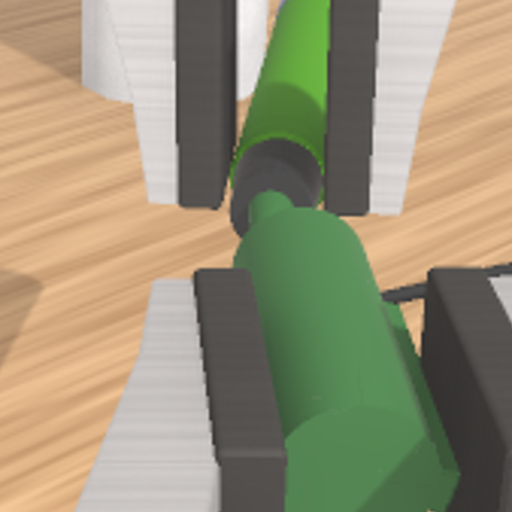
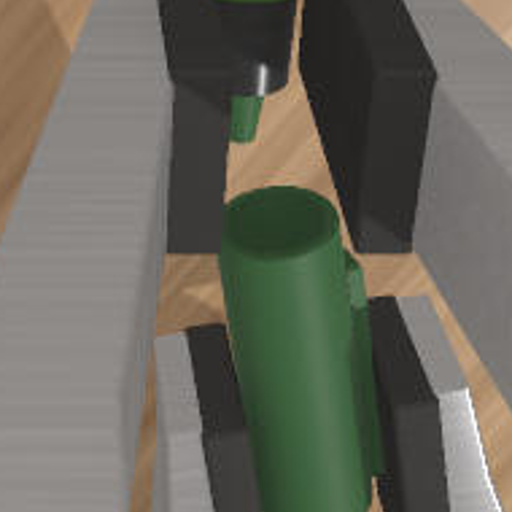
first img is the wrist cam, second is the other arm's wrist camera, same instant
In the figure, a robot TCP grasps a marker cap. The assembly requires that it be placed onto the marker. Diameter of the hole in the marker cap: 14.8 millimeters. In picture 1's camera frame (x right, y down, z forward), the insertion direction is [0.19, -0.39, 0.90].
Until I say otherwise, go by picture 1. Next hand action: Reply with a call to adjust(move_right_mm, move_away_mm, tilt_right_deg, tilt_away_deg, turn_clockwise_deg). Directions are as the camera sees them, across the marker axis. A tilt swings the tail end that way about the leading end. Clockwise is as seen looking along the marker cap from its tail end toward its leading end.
adjust(-5.2, 1.7, -11, -1, 0)
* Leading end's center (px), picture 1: (298, 268)
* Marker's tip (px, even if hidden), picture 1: (265, 236)
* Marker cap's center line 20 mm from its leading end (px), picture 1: (317, 341)
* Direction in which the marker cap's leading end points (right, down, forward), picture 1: [0.01, -0.43, 0.90]
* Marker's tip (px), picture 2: (240, 136)
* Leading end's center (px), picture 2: (275, 220)
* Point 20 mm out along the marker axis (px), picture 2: (233, 262)
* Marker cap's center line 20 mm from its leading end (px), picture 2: (291, 335)
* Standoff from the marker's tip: 12.6 mm
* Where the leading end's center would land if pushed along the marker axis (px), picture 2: (279, 139)
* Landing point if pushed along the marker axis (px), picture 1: (304, 232)
